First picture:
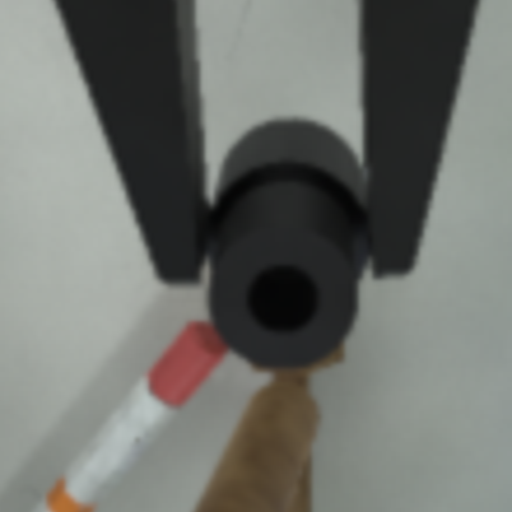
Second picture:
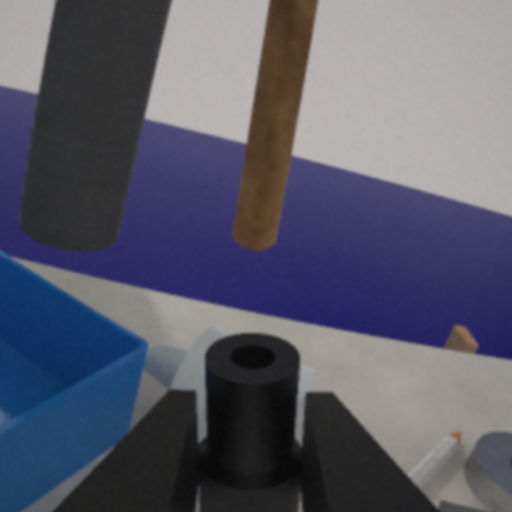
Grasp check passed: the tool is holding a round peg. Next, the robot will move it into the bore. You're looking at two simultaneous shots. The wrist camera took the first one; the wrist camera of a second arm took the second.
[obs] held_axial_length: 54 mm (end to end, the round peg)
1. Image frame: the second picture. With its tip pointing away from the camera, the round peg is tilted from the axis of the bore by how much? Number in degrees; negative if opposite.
0
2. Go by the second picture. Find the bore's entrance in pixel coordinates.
(252, 356)
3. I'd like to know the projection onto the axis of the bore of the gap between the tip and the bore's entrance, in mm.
14.6 mm
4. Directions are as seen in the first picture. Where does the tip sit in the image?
(284, 412)
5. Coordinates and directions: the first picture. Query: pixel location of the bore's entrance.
(283, 299)
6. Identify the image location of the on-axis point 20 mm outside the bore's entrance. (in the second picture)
(255, 217)
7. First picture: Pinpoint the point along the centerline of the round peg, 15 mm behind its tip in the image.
(250, 491)
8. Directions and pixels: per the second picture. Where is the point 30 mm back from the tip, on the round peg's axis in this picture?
(291, 14)
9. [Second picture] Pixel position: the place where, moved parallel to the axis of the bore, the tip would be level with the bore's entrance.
(250, 339)
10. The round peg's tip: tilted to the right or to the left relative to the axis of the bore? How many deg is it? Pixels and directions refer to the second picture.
left, 8°
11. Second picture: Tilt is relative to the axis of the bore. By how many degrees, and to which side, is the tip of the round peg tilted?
8° to the left
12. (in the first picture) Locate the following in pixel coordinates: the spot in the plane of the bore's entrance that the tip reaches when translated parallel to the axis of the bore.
(288, 349)
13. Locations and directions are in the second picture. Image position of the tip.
(252, 244)
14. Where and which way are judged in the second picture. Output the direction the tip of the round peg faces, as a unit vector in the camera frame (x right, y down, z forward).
[-0.15, 0.93, 0.33]
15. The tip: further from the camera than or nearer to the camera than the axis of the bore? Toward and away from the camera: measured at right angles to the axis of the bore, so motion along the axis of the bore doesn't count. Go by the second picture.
further
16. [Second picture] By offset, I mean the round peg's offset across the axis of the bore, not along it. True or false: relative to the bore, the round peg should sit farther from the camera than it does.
False
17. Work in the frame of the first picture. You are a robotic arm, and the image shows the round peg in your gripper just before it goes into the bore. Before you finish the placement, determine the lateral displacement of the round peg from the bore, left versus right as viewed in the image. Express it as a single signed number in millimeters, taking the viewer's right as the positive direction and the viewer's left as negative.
+0.8 mm
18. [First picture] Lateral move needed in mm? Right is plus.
-0.8 mm
